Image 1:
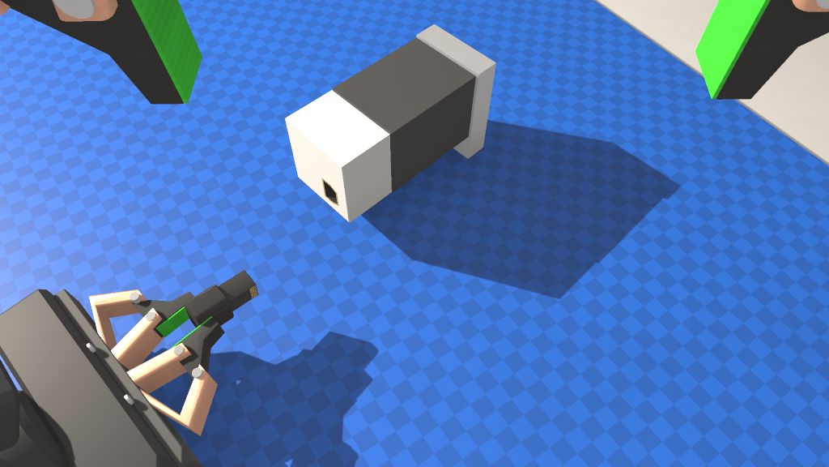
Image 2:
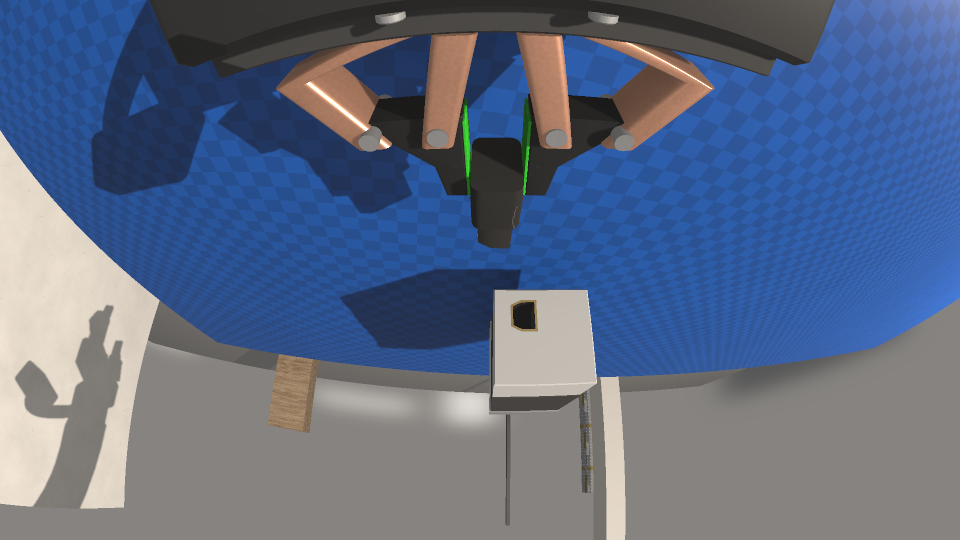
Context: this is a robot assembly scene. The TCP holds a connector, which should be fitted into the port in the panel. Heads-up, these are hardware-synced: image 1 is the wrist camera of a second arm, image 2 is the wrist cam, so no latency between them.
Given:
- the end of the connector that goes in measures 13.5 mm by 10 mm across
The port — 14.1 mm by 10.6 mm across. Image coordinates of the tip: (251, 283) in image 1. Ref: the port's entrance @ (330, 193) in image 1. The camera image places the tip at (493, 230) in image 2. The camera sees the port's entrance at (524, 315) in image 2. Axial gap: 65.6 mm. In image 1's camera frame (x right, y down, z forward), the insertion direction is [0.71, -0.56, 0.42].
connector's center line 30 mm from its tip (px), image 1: (199, 317)
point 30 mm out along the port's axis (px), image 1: (287, 223)
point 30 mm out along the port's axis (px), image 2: (530, 288)
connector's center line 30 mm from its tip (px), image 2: (496, 170)
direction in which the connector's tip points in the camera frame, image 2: [0.01, 0.40, 0.91]
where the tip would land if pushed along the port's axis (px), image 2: (491, 309)
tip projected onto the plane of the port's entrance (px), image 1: (349, 212)

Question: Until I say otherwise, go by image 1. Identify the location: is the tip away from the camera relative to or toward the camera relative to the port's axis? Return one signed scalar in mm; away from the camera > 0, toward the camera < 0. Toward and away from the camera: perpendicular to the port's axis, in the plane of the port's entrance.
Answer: -6

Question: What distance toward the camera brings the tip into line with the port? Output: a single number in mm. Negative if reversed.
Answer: -6

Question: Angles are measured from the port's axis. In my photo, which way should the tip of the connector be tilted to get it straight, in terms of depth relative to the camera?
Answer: Toward the camera

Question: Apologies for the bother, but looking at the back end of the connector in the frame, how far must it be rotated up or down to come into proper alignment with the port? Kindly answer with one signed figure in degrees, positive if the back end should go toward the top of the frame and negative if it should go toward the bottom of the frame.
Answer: -4°

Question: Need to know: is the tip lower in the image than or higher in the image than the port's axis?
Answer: lower

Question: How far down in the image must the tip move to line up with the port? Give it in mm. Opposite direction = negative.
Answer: -15

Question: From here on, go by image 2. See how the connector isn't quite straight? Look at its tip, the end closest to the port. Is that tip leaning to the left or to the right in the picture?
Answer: Left

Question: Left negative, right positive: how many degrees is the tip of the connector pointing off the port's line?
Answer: -2°

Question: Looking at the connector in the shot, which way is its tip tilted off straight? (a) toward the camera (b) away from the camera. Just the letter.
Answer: b
